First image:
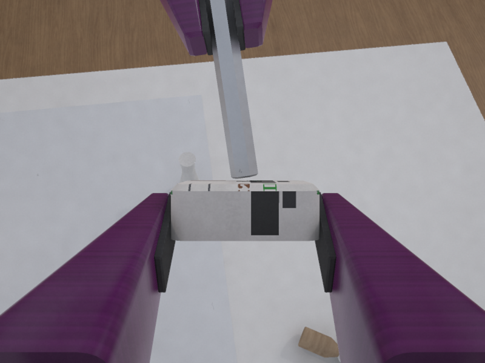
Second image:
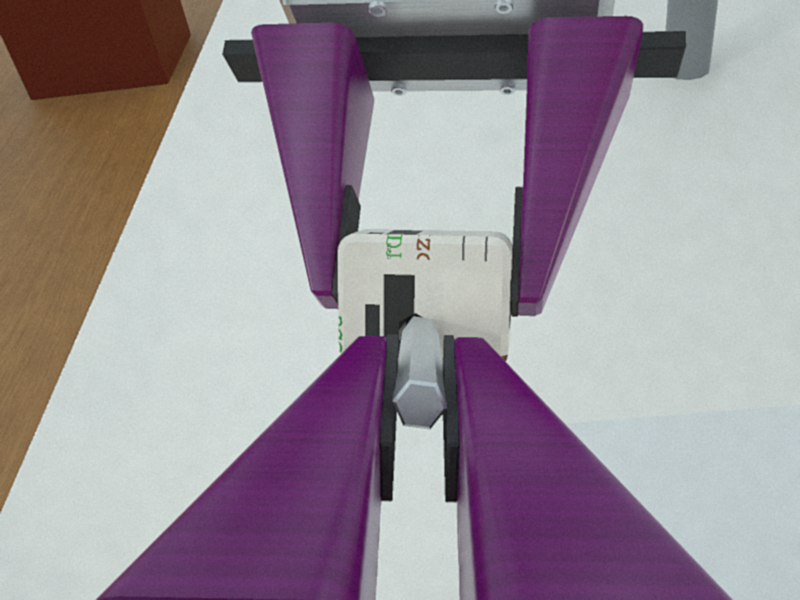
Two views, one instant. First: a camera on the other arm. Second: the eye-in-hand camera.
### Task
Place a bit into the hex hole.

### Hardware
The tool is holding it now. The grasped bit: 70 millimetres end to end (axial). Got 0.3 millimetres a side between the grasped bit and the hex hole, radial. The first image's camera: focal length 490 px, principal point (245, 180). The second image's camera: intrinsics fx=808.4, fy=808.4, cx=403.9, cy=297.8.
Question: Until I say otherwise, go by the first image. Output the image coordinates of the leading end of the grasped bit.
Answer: (244, 176)
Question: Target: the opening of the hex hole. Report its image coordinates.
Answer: (249, 181)
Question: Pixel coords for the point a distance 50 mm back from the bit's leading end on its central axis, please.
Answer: (222, 23)
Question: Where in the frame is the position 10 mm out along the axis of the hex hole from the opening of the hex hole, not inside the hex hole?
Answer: (249, 150)
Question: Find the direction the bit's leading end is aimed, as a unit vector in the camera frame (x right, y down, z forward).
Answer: [0.14, 0.99, 0.08]
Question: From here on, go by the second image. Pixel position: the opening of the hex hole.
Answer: (415, 332)
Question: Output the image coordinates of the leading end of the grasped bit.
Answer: (420, 332)
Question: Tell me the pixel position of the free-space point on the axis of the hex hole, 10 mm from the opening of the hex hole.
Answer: (409, 340)
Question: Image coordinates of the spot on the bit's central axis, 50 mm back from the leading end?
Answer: (420, 378)
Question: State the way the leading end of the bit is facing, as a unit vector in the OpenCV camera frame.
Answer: [0.02, -0.13, 0.99]
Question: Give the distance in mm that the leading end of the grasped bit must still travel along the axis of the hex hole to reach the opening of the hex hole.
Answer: 1 mm
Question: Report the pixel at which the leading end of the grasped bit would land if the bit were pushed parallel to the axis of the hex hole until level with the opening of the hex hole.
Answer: (421, 331)
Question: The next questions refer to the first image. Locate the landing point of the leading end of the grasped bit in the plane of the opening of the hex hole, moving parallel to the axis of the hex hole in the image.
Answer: (244, 181)
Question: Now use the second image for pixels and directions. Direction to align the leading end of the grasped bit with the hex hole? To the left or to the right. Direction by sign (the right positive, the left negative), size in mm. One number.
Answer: -1
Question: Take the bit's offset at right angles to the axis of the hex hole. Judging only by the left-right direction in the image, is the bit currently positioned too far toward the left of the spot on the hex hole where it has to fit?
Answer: No
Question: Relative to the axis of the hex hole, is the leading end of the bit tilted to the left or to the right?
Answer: left
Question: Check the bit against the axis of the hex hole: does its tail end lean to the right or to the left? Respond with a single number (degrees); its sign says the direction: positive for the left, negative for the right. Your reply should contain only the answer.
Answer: -8
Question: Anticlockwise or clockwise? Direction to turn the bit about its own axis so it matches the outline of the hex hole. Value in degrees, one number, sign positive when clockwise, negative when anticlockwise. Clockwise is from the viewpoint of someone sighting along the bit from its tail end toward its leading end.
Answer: 23
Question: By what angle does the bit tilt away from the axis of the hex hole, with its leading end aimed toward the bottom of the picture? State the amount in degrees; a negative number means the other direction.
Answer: 3
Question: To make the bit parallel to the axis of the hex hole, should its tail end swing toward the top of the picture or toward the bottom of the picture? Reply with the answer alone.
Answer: down
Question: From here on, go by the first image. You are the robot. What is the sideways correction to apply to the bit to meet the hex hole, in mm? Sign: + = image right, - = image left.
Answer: +1 mm
